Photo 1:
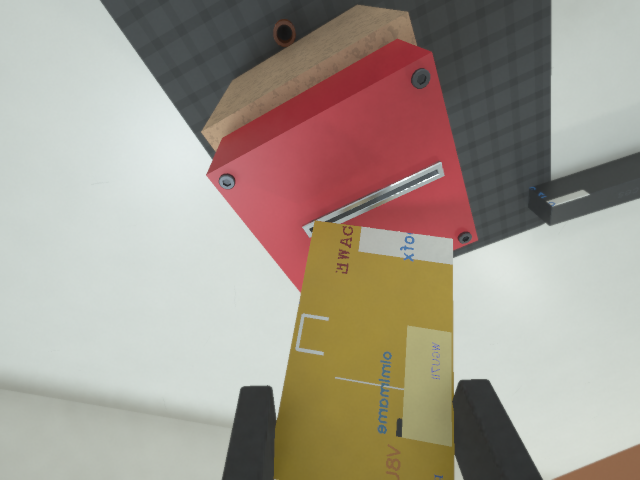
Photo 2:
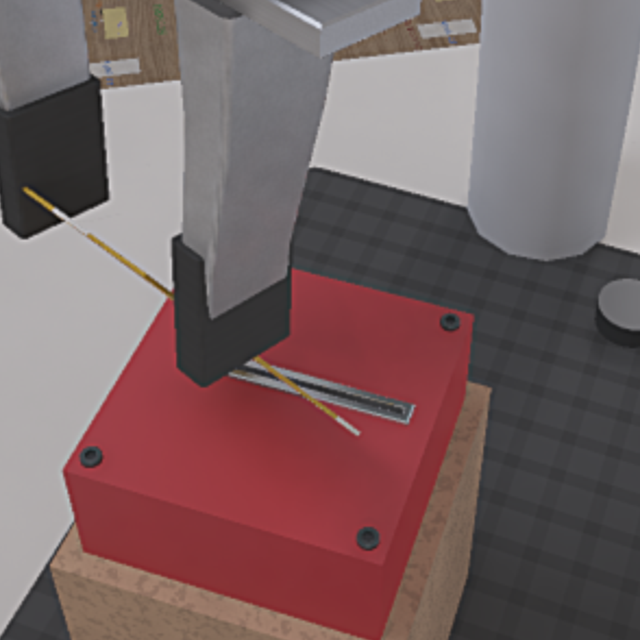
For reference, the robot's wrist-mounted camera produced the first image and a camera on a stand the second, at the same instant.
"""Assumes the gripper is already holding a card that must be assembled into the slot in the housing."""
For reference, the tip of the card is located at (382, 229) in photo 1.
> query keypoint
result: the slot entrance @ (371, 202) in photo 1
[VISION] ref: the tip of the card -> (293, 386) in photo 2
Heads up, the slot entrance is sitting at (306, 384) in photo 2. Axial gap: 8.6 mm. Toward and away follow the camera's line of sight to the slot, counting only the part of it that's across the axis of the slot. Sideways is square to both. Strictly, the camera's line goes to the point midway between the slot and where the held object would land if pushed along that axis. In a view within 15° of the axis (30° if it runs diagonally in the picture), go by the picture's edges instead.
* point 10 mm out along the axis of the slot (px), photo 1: (376, 216)
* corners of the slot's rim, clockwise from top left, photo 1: (309, 229), (436, 169), (438, 174), (311, 232)
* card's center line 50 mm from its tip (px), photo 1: (370, 363)
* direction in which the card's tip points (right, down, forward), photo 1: [0.16, -0.90, 0.41]
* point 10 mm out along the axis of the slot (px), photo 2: (305, 360)
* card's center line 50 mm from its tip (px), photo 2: (178, 301)
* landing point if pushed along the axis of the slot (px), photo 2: (294, 406)
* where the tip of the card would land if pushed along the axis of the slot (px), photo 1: (377, 217)
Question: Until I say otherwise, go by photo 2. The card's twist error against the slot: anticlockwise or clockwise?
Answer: The twist error is clockwise.
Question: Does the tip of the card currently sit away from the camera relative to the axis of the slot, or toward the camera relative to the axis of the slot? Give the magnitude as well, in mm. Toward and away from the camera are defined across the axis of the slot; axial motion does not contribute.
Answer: toward, 7.3 mm
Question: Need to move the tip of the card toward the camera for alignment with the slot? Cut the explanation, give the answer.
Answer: no
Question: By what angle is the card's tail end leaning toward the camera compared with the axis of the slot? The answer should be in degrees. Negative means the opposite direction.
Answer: 9
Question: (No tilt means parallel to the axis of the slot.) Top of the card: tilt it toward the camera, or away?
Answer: Away
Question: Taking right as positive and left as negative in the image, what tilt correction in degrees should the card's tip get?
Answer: -31°
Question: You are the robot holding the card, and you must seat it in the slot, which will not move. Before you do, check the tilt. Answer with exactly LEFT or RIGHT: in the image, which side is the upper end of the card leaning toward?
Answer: LEFT
